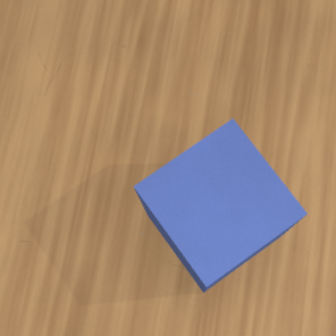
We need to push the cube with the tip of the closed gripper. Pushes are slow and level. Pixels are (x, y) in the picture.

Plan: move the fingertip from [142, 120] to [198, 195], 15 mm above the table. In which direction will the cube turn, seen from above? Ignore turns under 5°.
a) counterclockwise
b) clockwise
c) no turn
c

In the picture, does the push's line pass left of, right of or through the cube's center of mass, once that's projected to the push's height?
Through it

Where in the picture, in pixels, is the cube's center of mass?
[216, 214]

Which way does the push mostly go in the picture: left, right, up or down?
down
